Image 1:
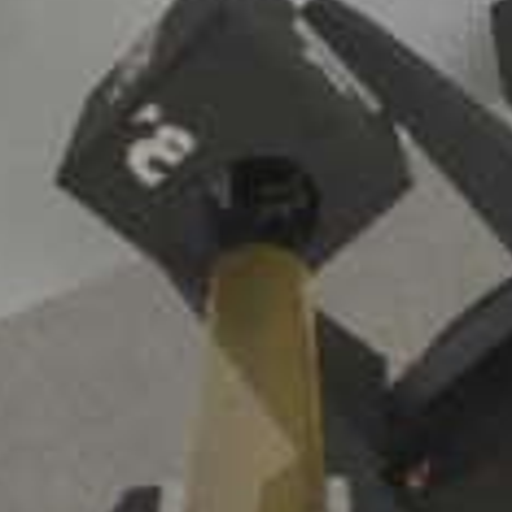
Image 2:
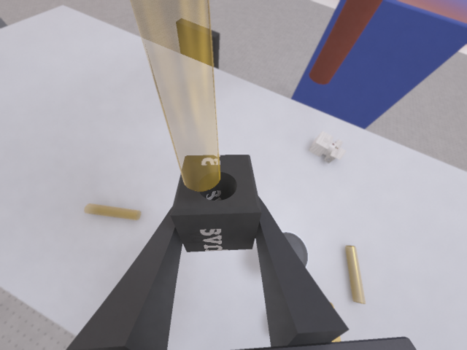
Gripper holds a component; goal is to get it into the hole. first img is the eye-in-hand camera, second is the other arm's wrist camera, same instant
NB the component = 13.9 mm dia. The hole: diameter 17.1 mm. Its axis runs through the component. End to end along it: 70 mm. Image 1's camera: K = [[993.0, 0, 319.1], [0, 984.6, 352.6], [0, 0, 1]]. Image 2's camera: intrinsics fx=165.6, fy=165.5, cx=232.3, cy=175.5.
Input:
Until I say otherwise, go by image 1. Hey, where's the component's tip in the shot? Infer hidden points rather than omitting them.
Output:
[260, 283]
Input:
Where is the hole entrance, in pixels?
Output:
[263, 210]
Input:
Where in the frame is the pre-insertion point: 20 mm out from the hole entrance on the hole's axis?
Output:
[264, 280]
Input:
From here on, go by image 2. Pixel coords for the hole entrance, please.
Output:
[217, 185]
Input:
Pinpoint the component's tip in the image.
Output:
[202, 178]
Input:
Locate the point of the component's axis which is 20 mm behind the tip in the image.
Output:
[194, 131]
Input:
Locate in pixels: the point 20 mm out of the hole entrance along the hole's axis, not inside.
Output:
[215, 147]
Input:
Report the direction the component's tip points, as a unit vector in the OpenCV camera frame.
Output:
[-0.01, 0.71, 0.70]
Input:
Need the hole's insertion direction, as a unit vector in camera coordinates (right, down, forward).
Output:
[-0.02, 0.71, 0.70]
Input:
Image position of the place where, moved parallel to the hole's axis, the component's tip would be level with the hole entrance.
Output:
[204, 193]
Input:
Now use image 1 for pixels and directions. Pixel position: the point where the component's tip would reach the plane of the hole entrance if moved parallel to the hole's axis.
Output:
[260, 253]
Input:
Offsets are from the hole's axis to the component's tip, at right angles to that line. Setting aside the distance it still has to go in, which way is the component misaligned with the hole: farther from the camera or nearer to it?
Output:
Farther
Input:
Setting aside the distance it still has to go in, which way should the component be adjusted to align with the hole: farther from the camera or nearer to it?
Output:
Nearer
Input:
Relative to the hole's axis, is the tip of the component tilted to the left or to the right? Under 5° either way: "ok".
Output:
ok
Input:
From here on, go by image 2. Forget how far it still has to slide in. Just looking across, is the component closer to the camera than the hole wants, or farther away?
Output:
closer
